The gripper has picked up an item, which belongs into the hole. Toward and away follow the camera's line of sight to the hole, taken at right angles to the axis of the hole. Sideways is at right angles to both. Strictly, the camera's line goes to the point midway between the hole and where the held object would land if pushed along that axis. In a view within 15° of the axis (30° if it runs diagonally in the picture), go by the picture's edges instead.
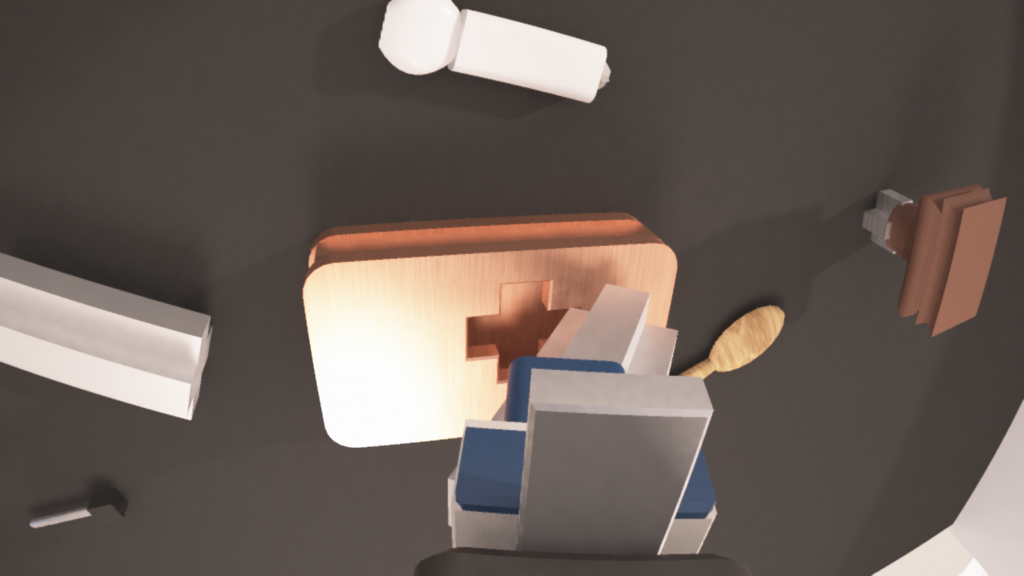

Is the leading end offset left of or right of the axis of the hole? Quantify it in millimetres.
25.1 mm right

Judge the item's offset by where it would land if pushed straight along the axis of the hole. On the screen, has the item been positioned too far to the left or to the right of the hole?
It has been positioned too far to the right.
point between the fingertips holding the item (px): x=556, y=448

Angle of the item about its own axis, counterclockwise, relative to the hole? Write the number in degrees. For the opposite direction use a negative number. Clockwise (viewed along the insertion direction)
-1
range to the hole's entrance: 17.9 cm

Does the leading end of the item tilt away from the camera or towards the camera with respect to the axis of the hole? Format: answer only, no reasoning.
away

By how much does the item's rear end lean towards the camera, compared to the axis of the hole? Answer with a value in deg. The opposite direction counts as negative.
23
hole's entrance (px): x=523, y=334
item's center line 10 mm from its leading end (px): x=613, y=353

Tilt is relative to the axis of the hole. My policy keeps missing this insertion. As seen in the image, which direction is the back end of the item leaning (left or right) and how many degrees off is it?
Left, 27 degrees

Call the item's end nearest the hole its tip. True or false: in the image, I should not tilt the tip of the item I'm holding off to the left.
False
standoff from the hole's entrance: 10.3 mm
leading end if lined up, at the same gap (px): x=532, y=352
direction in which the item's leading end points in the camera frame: [0.37, -0.36, 0.86]
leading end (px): x=620, y=338
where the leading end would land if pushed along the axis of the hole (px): x=608, y=321
